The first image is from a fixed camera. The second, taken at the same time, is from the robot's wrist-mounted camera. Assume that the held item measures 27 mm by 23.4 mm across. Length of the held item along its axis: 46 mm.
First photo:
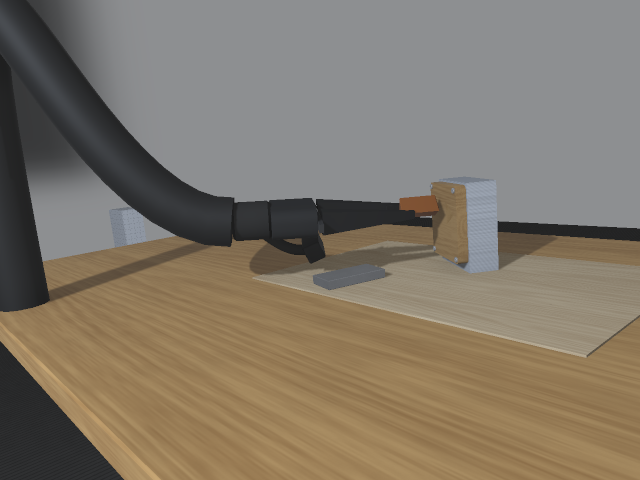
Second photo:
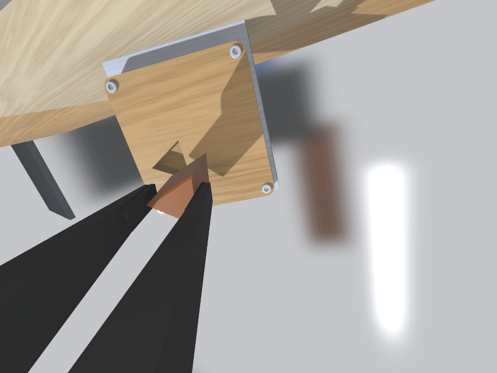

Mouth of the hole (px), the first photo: [448, 214]
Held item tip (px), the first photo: [436, 207]
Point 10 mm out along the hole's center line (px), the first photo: [440, 215]
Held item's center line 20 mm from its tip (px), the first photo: [420, 208]
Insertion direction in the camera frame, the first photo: [0.99, -0.11, 0.12]
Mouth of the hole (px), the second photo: [173, 163]
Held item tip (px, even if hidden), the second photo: [196, 174]
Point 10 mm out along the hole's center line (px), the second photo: [168, 167]
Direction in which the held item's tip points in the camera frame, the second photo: [-0.04, -0.35, 0.94]
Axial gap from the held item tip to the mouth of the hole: 0.009 m
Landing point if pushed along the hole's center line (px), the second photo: [199, 169]
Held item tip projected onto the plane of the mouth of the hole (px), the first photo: [443, 206]
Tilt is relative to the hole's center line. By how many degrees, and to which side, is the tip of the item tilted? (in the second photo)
6.1° to the left
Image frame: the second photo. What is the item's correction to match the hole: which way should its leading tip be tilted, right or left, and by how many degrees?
Right, 6.1 degrees
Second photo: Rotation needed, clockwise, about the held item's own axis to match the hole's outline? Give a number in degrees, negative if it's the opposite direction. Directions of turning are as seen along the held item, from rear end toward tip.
-10.4
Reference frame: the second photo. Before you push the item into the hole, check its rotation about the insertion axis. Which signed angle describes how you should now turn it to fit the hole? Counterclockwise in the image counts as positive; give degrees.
+10.4°
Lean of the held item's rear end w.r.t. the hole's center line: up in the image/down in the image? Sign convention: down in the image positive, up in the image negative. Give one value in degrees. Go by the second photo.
-1.4
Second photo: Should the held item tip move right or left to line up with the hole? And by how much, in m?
0.017 m left
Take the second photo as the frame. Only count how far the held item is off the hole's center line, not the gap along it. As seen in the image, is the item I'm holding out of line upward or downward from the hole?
downward
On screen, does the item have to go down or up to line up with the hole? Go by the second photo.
Up
